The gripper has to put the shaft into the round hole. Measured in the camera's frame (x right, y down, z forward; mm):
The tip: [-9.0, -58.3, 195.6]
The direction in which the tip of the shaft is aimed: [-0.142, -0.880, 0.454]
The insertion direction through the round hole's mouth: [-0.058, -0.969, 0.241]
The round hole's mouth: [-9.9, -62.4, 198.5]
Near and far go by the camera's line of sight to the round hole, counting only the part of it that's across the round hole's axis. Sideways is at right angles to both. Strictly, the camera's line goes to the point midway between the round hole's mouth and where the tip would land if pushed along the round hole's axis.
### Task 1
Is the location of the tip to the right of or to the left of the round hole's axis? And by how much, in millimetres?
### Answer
0.6 mm right

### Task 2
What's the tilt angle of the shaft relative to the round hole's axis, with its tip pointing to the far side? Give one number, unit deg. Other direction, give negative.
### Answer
+13

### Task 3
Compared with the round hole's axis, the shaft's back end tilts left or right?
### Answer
right

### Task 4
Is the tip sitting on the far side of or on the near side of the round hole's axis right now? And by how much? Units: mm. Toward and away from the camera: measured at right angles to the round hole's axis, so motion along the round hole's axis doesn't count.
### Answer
1.7 mm to the near side
